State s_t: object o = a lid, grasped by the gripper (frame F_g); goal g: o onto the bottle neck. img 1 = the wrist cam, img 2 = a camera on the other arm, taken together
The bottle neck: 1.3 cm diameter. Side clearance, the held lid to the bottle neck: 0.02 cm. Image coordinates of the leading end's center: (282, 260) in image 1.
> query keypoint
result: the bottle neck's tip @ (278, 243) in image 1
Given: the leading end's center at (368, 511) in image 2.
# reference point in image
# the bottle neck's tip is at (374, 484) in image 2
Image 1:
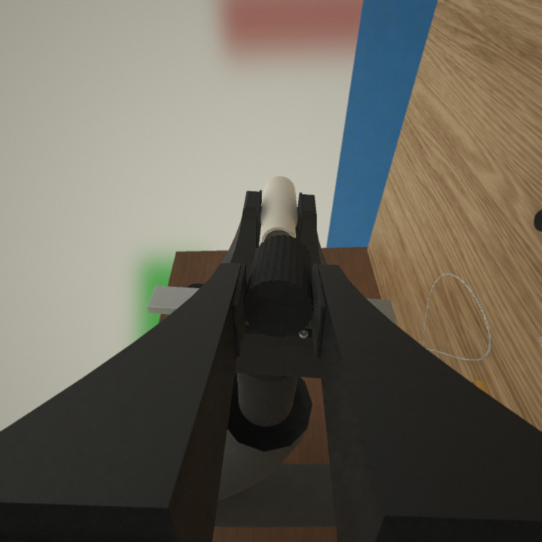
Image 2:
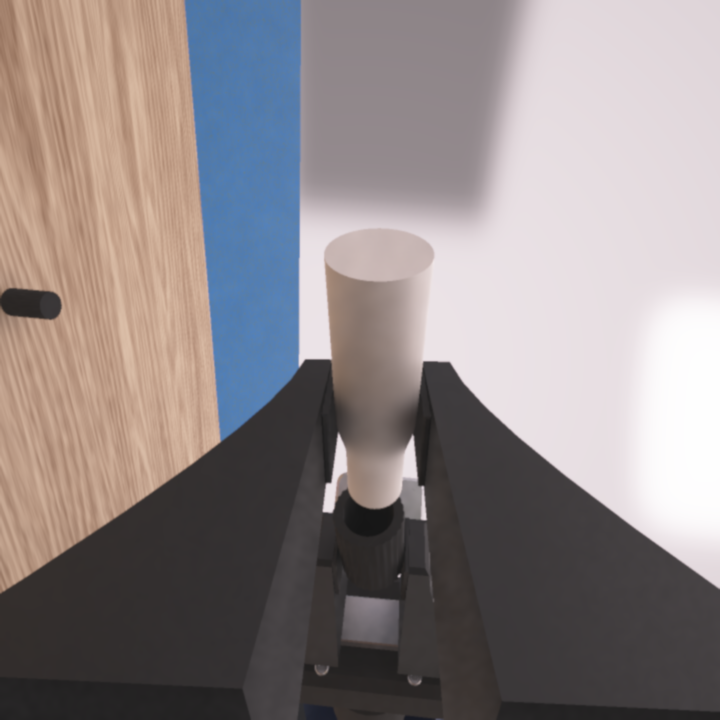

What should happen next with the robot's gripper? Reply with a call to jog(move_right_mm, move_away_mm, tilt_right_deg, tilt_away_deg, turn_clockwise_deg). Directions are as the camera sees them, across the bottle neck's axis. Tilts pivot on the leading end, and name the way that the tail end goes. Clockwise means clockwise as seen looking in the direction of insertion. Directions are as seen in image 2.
jog(1.5, 0.0, -3, 0, 0)
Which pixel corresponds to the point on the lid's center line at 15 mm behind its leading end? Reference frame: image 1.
(280, 284)
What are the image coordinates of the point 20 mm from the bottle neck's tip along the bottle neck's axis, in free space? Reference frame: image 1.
(277, 271)
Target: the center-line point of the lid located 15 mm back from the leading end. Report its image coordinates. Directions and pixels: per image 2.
(371, 538)
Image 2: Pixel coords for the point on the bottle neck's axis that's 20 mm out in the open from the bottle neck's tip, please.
(373, 525)
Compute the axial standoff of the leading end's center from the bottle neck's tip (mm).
12.8
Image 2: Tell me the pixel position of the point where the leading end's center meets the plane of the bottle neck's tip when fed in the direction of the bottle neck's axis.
(368, 484)
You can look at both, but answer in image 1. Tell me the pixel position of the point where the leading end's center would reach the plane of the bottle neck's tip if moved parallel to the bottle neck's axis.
(282, 243)
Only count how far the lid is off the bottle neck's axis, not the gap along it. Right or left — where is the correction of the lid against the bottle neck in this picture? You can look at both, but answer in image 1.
Left
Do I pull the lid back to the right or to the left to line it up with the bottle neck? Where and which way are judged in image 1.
left
